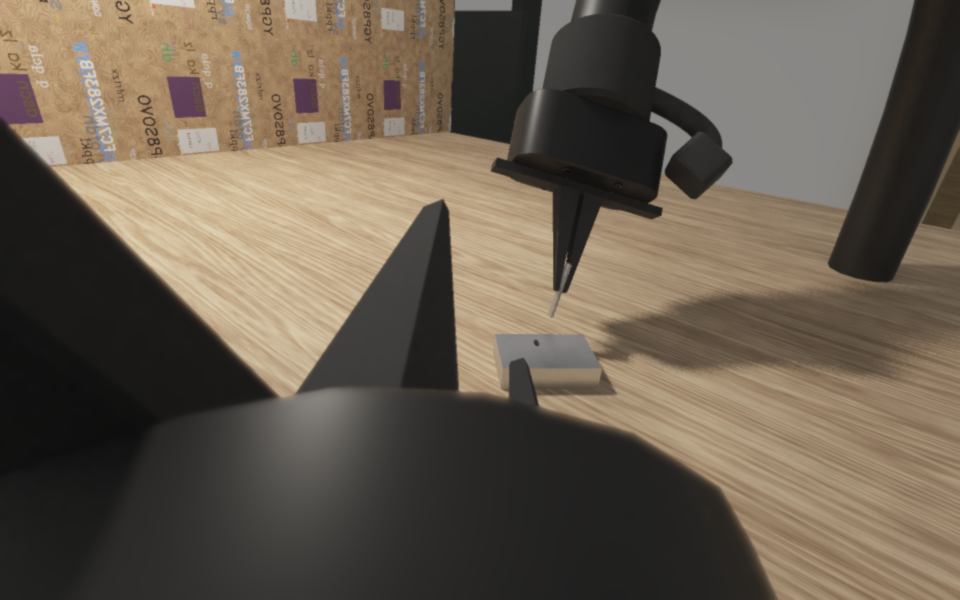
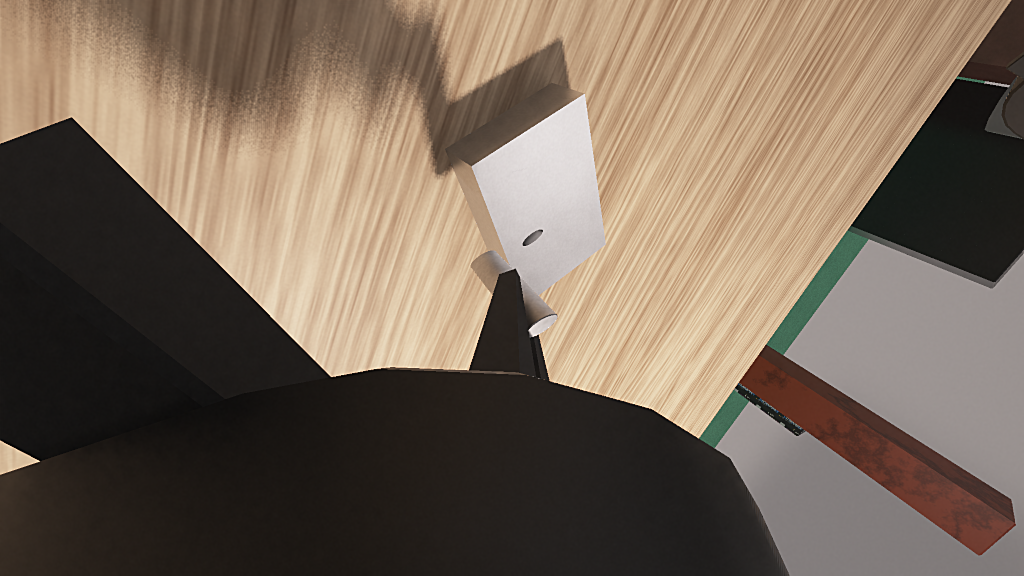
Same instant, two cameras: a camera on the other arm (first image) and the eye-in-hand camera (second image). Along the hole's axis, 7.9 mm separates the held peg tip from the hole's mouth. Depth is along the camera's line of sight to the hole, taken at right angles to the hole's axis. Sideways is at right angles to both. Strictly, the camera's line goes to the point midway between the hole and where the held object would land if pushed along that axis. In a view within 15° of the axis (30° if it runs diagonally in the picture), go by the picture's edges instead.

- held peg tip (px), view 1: x=550, y=316
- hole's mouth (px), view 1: x=536, y=342
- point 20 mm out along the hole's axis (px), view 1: x=540, y=313
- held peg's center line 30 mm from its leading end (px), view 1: x=565, y=272
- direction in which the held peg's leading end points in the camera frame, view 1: [-0.28, 0.92, 0.28]
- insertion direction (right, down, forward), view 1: [-0.06, 0.89, 0.45]
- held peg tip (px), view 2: x=483, y=259
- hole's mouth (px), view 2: x=532, y=237
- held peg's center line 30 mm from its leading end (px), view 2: x=530, y=313
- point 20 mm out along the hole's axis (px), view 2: x=576, y=269
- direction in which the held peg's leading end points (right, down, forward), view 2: [-0.38, -0.43, 0.82]
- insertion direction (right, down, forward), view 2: [-0.57, -0.51, 0.64]
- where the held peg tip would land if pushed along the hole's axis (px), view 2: x=468, y=245
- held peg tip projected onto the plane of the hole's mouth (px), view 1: x=548, y=326

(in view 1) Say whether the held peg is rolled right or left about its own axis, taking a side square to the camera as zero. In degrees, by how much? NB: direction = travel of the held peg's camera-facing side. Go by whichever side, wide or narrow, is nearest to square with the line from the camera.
Can't tell exactly from this view: somewhere between 5 degrees left and 30 degrees right. I'd look again from closer, or from another side.

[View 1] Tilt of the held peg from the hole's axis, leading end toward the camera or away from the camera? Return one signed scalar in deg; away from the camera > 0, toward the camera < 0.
-12

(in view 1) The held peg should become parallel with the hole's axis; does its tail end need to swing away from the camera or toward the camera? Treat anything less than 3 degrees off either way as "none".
toward

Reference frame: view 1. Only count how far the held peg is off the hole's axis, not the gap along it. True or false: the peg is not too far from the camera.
False

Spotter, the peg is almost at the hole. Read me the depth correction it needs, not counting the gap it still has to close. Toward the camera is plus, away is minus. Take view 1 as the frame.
+22 mm

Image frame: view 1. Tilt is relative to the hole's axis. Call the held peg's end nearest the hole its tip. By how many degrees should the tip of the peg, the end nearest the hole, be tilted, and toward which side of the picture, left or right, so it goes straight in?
11° to the right

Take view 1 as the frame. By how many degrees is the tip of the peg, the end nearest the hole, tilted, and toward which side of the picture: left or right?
11° to the left
